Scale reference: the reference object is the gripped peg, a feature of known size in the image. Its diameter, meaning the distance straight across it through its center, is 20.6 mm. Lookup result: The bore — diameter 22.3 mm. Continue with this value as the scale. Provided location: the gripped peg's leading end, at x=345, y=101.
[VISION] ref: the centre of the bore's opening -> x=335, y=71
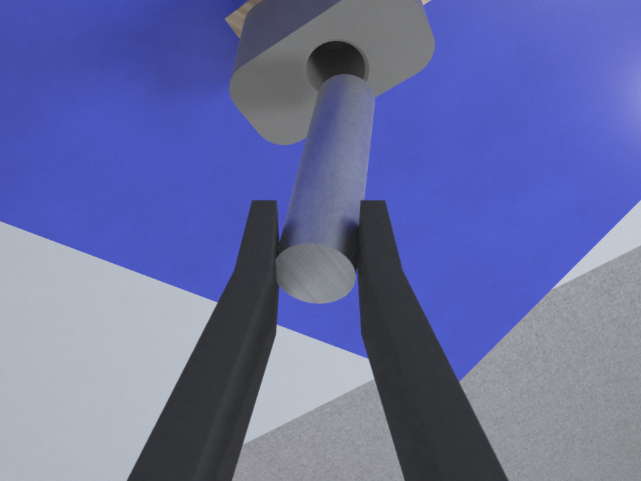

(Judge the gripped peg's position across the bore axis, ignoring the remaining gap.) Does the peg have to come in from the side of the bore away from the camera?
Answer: Yes
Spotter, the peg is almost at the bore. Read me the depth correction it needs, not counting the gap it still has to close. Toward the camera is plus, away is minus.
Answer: +2.7 mm
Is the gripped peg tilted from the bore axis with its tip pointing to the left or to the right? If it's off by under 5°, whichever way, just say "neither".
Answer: Right
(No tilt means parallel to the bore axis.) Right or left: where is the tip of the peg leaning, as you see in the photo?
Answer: right
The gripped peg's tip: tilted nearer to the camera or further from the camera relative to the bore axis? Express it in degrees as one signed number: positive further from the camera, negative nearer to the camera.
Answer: 1
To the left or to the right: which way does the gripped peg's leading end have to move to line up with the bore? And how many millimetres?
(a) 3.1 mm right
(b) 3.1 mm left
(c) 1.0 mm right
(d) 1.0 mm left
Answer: b
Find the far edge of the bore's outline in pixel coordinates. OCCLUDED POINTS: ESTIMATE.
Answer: x=337, y=98
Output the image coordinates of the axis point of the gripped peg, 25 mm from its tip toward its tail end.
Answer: x=339, y=138
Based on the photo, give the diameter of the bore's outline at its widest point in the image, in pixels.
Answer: 60 px
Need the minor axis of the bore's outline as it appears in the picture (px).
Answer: 55 px
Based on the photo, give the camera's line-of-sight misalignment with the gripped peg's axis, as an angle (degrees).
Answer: 29°
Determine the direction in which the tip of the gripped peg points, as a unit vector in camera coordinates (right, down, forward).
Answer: [0.12, -0.65, 0.75]
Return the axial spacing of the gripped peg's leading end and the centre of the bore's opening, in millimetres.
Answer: 18.4 mm
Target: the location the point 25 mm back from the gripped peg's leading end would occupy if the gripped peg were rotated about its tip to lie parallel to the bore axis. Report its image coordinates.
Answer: x=348, y=139
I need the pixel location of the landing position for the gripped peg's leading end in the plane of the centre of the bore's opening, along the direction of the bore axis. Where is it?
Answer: x=344, y=77
